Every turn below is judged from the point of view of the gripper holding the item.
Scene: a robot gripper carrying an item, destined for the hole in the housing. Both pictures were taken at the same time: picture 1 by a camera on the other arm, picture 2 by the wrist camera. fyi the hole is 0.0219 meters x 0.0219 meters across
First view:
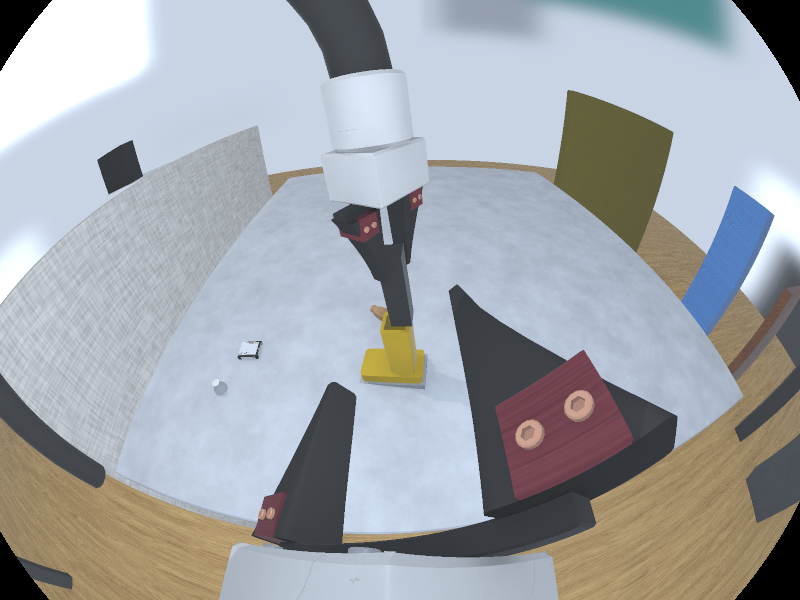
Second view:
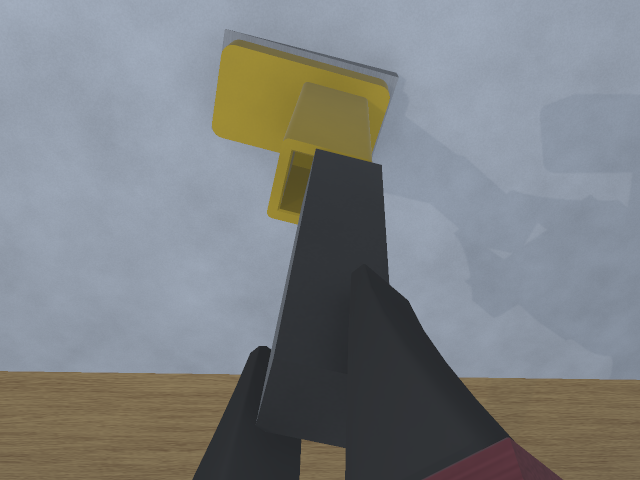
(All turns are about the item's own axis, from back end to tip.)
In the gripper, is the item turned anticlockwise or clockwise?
Anticlockwise

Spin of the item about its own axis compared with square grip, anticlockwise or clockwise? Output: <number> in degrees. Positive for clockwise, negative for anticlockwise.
-30
